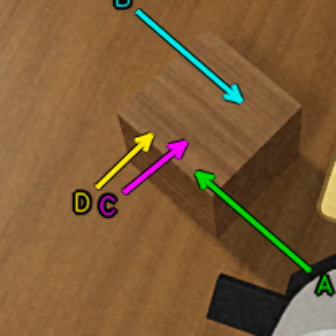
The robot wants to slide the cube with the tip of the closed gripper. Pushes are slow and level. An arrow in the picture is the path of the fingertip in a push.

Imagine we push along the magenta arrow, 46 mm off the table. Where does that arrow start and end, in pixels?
From [125, 191] to [184, 143]

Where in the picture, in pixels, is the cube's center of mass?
[212, 135]

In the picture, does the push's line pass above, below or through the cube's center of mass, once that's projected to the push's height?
Through it

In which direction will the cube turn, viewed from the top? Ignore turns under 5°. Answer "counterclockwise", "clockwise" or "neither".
neither
